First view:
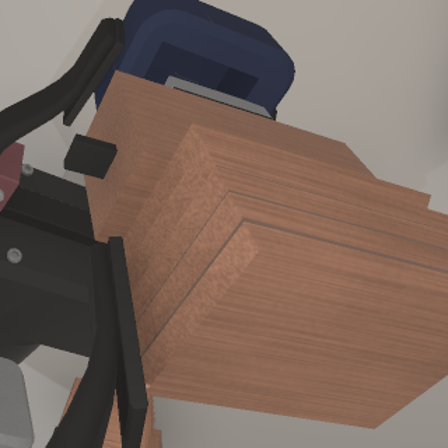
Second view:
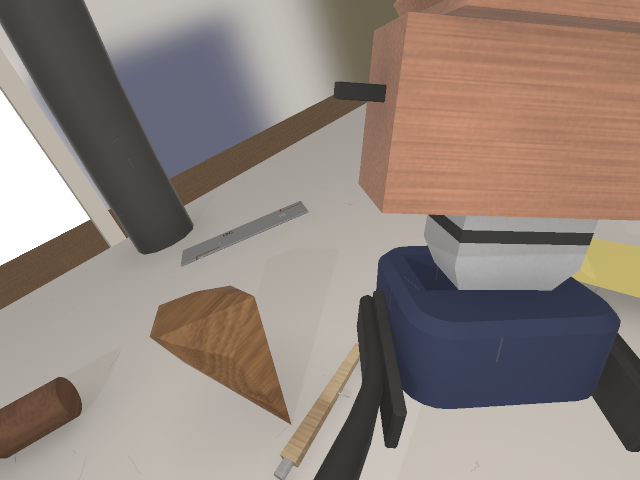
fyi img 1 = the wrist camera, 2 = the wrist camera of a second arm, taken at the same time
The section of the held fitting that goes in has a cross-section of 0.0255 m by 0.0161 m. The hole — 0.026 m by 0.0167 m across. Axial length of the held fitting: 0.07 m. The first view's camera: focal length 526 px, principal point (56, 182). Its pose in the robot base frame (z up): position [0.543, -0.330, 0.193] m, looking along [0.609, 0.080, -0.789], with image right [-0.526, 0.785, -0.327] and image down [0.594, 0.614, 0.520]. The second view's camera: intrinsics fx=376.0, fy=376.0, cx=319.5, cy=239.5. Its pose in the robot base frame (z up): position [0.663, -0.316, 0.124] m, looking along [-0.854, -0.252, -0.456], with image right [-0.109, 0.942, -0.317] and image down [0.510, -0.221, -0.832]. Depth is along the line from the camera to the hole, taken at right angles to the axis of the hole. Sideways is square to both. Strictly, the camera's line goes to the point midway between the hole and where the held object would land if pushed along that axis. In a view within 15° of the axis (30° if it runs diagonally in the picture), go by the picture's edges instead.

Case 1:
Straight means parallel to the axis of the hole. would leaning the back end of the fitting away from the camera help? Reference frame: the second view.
no

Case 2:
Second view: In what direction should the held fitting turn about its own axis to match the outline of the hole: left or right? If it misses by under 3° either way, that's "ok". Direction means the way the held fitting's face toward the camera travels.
ok

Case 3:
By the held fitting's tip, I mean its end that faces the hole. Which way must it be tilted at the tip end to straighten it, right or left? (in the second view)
right

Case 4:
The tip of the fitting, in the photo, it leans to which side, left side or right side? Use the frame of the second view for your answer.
left

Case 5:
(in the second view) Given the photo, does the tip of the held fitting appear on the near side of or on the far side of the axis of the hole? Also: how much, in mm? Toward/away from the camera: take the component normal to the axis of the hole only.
near side, 2.5 mm

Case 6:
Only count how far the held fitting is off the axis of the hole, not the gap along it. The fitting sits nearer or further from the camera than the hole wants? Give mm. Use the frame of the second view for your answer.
Nearer, 2.5 mm.

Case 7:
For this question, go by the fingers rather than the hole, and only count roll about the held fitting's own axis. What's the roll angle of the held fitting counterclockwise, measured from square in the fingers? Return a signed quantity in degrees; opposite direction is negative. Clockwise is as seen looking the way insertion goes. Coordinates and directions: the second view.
-20

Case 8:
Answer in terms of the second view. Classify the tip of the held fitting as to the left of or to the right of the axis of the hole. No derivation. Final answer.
right

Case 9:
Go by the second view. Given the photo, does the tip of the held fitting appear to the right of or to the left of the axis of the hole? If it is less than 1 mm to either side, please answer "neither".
right
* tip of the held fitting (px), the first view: (193, 109)
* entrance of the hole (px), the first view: (194, 90)
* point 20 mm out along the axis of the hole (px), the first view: (214, 133)
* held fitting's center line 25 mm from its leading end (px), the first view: (226, 168)
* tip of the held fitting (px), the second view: (489, 275)
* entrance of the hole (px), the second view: (470, 269)
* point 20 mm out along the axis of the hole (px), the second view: (486, 182)
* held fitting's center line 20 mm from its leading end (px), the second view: (513, 183)
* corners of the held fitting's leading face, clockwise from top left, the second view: (434, 262), (515, 263), (551, 290), (458, 289)
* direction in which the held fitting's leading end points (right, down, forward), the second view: [-0.06, 0.92, 0.38]
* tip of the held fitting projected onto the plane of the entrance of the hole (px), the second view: (489, 278)
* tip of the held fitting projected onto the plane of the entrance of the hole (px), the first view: (193, 107)
